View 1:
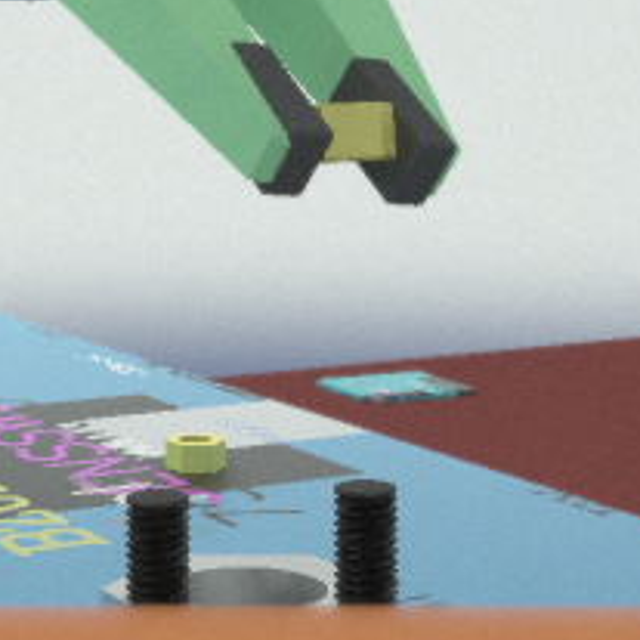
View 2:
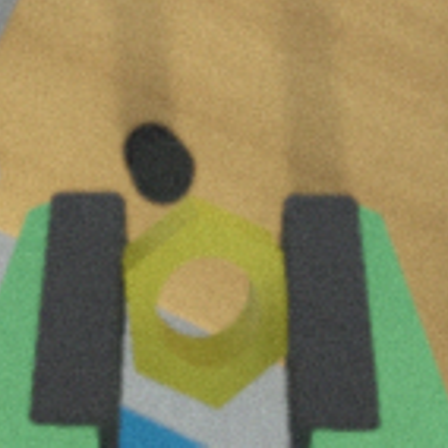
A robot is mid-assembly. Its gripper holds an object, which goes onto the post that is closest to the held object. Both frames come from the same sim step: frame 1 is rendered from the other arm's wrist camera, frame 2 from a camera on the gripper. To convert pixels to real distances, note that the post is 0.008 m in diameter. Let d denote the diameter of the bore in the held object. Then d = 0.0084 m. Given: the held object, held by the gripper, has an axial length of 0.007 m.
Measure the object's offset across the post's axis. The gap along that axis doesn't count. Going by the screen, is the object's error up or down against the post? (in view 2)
The error is down on the screen.

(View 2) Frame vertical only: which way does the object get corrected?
Toward the top

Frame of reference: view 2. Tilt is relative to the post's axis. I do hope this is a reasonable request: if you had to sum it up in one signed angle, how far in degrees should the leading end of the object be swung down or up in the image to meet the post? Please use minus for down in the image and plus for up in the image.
-7°

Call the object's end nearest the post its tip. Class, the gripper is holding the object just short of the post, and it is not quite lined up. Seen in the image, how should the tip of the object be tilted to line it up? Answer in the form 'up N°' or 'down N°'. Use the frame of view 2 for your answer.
down 7°
